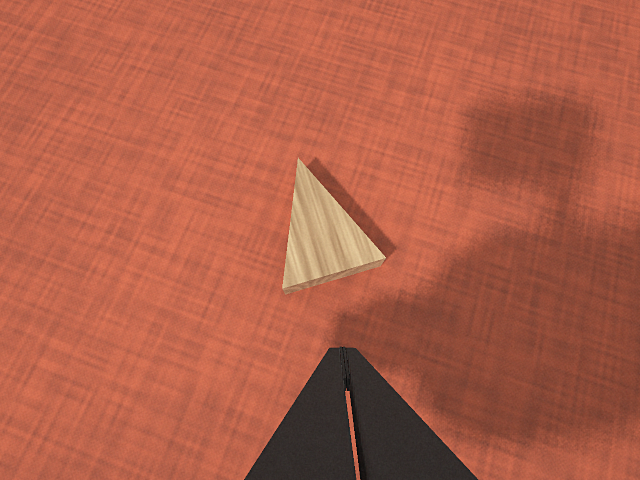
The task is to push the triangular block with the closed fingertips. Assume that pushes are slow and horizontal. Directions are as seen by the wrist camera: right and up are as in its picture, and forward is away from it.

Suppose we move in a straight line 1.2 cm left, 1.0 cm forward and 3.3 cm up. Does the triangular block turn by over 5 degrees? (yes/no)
yes
